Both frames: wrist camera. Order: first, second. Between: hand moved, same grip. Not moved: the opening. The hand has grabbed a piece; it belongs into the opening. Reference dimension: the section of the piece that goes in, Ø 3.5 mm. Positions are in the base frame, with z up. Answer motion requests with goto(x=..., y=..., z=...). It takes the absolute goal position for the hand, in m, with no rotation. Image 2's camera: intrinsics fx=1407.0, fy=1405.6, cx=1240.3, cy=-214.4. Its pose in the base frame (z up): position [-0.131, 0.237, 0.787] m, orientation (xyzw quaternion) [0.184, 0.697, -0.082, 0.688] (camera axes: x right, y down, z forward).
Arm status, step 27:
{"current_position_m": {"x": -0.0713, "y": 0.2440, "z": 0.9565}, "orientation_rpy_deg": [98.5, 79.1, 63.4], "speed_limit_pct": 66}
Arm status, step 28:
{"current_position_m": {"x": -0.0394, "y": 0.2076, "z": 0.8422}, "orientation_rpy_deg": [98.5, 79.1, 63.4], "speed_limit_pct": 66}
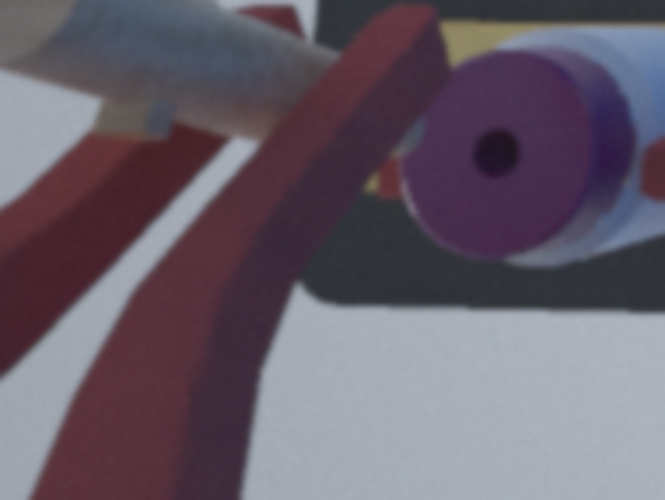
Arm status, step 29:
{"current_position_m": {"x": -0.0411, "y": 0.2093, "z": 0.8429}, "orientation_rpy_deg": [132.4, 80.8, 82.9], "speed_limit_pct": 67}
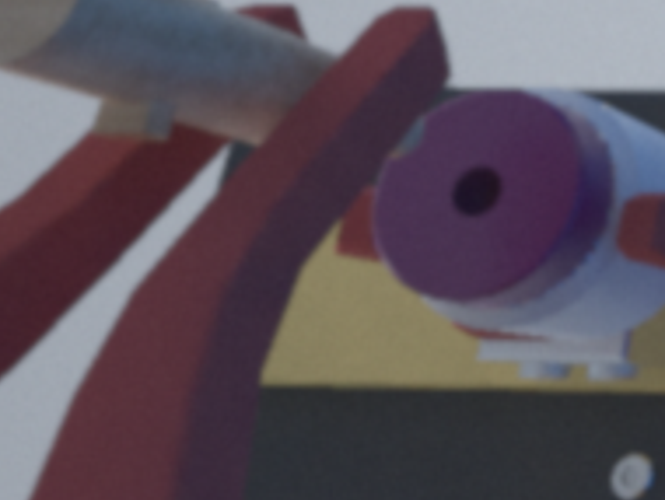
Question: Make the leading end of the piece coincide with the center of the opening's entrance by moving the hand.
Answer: goto(x=-0.0303, y=0.2122, z=0.8430)
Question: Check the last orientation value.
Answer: [132.4, 80.8, 82.9]
